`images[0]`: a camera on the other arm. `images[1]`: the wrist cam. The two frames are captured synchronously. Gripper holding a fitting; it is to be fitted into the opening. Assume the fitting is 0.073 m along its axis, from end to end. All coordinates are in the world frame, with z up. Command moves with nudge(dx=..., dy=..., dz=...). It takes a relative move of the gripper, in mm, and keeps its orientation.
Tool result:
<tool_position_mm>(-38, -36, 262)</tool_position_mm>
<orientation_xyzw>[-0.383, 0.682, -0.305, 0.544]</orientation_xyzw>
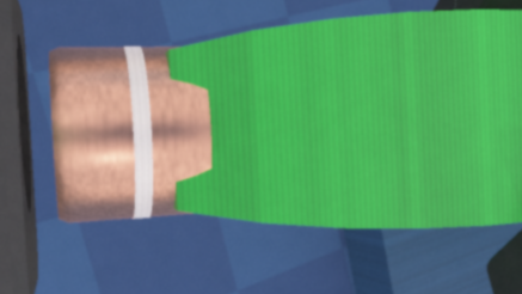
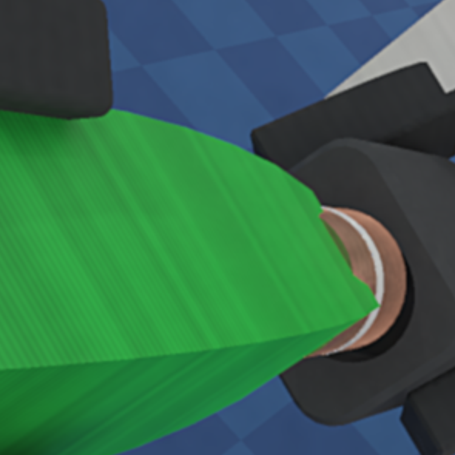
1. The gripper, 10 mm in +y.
nudge(dx=0, dy=10, dz=0)
